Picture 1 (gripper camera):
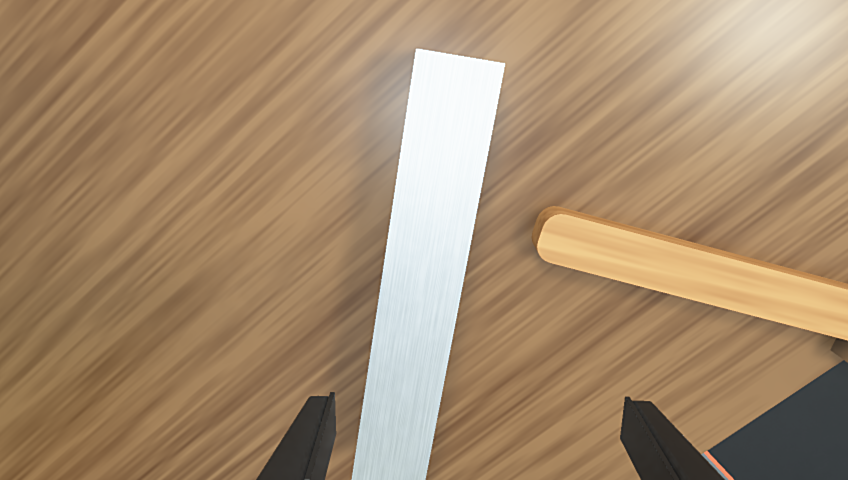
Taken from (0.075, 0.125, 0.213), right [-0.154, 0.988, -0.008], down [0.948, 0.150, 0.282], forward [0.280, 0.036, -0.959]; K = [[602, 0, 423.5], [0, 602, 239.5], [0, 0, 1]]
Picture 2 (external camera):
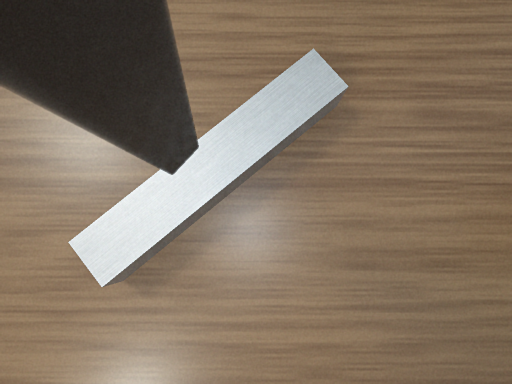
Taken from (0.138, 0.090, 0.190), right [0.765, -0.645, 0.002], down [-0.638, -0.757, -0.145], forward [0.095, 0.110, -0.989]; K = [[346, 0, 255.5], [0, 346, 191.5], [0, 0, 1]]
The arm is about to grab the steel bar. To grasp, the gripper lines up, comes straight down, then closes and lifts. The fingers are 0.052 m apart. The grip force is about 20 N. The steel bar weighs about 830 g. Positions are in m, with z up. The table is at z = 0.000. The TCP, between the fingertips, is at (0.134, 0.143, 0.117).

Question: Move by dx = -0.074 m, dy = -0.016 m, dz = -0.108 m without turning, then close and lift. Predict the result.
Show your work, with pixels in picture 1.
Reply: Open fingertips: (361, 16) and (524, 18)
Their height above the table: 0.009 m
Way in: clear.
Between the pads: nothing. They close 0.006 m to the side of it.
Answer: The fingers miss it, and close on air.

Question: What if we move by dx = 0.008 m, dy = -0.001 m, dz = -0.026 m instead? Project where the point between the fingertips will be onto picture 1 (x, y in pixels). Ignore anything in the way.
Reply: (457, 380)

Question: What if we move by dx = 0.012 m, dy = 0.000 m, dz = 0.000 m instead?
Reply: (467, 470)

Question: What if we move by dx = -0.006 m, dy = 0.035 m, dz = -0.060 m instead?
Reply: (588, 291)

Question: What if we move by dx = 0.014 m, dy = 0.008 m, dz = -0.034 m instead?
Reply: (488, 388)

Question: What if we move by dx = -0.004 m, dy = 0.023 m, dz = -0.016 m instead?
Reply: (587, 372)

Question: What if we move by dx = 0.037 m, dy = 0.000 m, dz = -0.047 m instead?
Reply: (440, 436)

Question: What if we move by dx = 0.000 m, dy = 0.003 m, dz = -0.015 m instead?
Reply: (485, 375)
